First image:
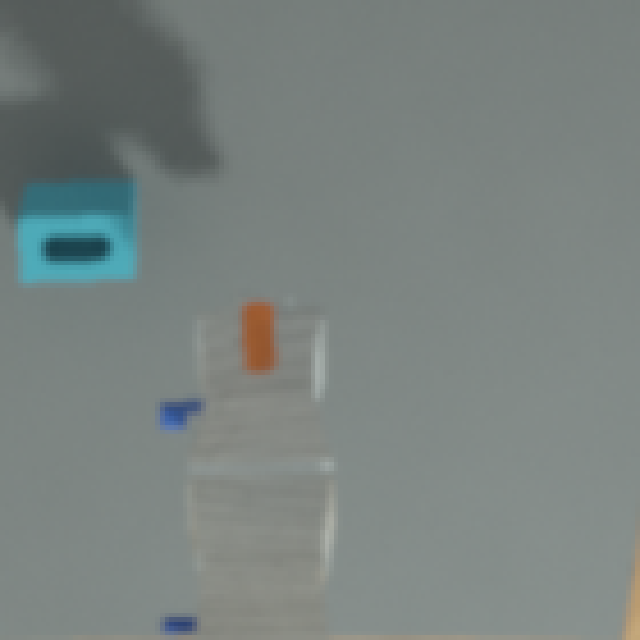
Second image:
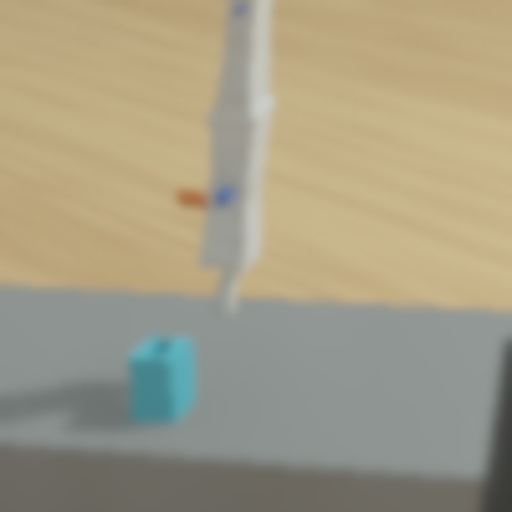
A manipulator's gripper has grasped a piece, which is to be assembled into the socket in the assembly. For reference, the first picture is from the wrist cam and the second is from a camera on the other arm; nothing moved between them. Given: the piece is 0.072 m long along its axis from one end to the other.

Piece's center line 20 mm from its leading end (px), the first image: [260, 469]
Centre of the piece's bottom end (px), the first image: [260, 297]
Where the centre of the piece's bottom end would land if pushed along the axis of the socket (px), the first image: [259, 294]
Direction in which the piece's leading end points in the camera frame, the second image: [-0.03, 0.92, 0.39]
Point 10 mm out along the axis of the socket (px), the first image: [66, 308]
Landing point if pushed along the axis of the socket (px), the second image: [226, 316]
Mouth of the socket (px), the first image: [76, 248]
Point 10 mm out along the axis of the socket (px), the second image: [156, 255]
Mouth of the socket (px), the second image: [160, 347]
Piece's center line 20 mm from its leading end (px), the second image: [239, 131]
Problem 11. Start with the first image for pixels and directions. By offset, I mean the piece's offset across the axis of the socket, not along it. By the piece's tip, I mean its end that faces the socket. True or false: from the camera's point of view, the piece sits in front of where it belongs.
False
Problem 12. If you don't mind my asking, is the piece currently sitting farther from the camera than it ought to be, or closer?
farther
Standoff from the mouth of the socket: 0.5 mm
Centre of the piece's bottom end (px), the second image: [225, 311]
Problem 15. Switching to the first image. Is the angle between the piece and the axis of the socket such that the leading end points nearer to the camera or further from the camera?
Nearer
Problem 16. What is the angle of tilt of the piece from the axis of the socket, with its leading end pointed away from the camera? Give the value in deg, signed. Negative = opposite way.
-7
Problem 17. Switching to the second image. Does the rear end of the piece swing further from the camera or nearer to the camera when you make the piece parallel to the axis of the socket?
Further
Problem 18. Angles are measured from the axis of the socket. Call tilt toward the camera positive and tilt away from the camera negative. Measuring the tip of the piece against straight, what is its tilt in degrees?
-3°
